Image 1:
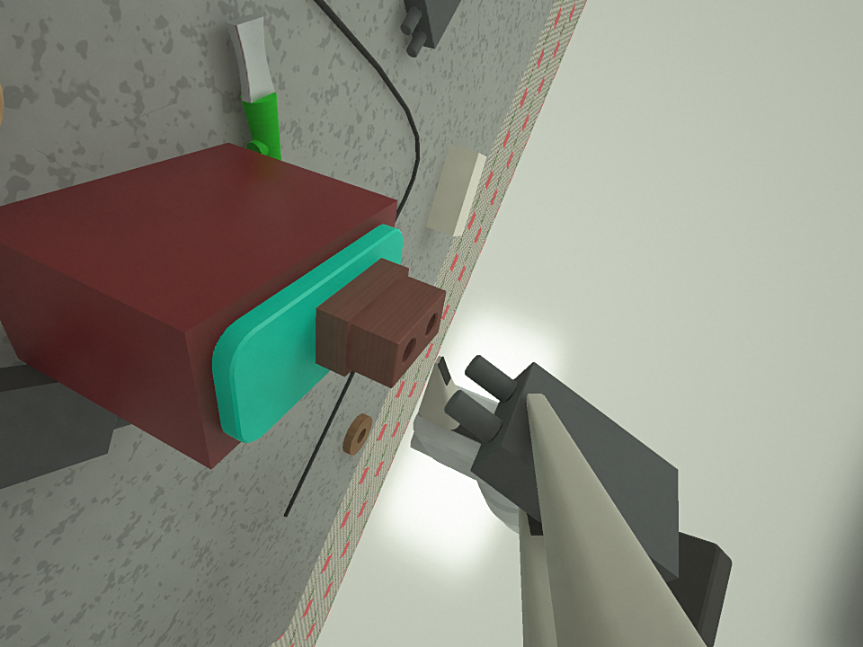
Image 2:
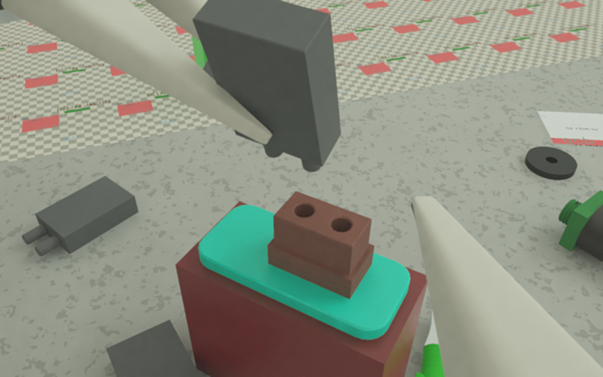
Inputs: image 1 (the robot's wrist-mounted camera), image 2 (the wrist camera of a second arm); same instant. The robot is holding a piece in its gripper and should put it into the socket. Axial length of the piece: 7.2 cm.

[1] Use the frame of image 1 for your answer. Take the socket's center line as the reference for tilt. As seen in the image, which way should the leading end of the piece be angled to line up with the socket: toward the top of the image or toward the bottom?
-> bottom
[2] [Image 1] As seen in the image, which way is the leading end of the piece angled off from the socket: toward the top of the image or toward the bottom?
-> top
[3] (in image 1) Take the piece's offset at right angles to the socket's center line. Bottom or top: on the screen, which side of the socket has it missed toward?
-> bottom
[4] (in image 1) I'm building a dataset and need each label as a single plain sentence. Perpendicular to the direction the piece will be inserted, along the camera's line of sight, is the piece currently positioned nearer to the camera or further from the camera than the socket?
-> It is positioned nearer to the camera.
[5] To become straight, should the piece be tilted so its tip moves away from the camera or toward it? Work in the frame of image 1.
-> It should be tilted so its tip moves away from the camera.
